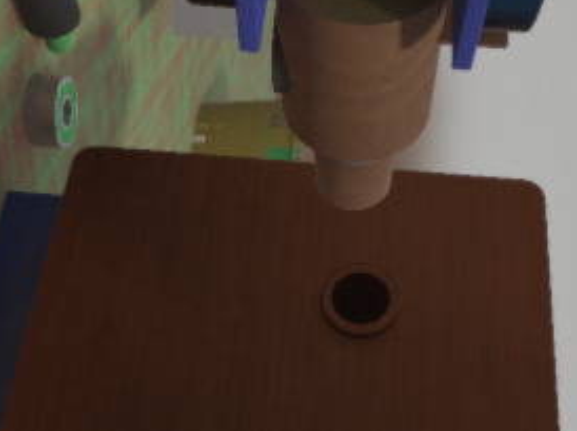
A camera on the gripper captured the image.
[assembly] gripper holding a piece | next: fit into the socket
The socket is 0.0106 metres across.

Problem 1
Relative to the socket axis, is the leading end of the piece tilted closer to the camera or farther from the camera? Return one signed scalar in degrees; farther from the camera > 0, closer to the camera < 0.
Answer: -0.1

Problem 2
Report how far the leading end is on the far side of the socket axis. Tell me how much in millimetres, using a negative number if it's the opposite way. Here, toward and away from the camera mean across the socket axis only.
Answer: -7.7

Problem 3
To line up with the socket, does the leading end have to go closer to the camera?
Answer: No

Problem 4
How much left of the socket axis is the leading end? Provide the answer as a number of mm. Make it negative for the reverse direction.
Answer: 3.2

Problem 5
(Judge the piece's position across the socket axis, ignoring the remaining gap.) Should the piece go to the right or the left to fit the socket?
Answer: It should go to the right.

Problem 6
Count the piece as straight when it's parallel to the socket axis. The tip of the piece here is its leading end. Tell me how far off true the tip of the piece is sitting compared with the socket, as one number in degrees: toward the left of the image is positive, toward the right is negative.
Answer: -1.5°

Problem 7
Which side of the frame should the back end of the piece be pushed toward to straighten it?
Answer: Right
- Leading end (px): (352, 180)
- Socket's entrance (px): (360, 297)
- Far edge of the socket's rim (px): (363, 272)
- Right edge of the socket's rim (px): (389, 300)
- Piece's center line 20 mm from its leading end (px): (357, 79)
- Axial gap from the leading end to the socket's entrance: 47.2 mm
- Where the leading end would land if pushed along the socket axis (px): (338, 333)
